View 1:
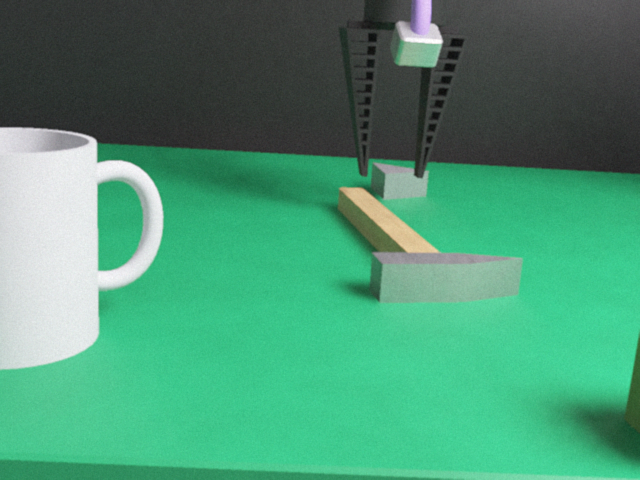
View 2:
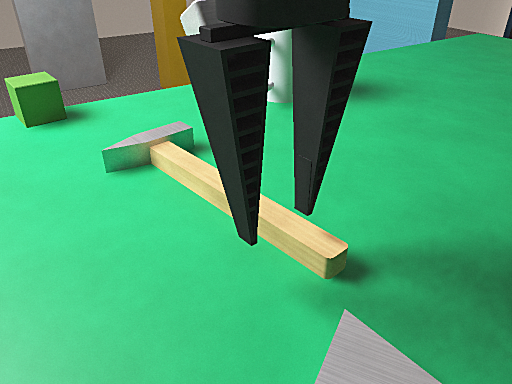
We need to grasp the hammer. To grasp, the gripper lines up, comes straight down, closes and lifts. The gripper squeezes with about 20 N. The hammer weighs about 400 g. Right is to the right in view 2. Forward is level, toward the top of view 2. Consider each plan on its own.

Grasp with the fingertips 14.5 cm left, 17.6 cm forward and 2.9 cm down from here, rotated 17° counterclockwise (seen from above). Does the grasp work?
No

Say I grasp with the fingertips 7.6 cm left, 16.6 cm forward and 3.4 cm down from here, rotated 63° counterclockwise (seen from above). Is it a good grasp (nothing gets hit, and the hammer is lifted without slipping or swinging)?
No.
